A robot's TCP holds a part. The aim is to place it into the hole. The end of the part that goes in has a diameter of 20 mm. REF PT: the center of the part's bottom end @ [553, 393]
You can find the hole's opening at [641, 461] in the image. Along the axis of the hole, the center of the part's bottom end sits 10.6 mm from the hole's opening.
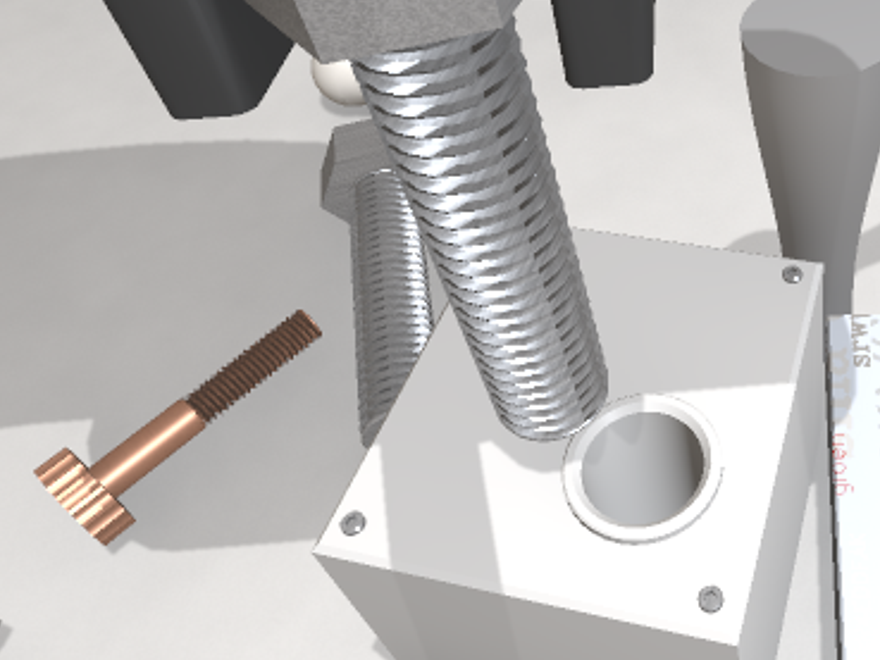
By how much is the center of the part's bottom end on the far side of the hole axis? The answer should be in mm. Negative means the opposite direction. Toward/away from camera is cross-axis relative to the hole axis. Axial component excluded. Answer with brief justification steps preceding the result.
Tip at [553, 393], hole at [641, 461]
Gap along the axis ≈ 10.6 mm
Pushed straight in, it lands at [563, 426]
Its miss has a component of 57.9 px away from the camera
Scale that way ≈ 4.91 px/mm
Offset = 57.9 / 4.91 = 11.8 mm
So: 11.8
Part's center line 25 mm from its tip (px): [522, 303]
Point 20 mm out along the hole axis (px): [626, 397]
